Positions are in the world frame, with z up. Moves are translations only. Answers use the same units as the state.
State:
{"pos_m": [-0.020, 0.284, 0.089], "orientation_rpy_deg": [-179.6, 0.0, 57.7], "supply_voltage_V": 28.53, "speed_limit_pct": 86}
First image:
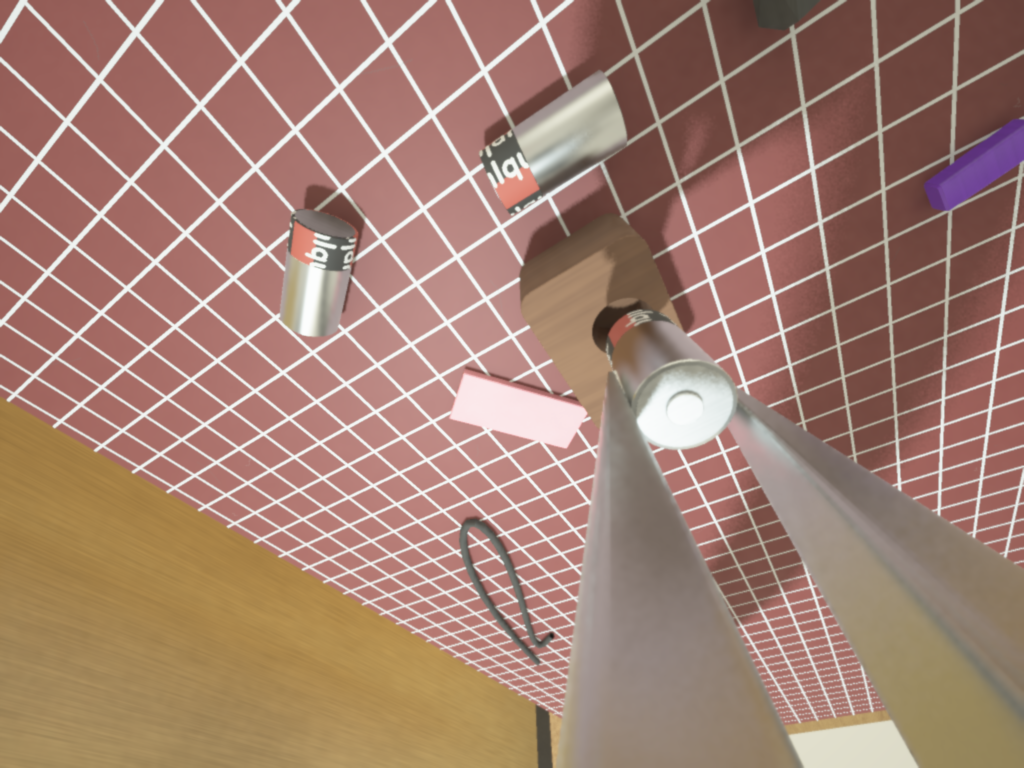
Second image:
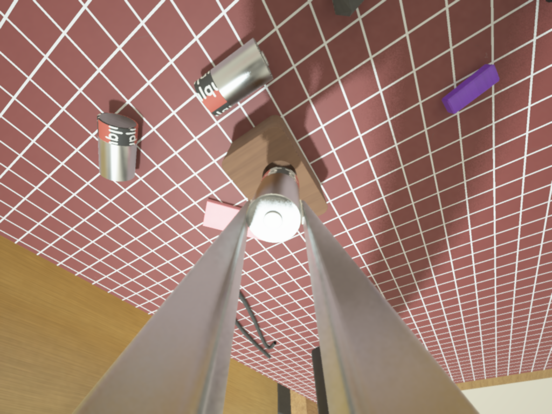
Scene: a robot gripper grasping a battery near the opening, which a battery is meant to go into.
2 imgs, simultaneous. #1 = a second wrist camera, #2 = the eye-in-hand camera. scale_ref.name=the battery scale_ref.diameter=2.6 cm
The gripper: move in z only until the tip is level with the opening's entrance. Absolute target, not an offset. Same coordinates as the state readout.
[-0.020, 0.284, 0.065]
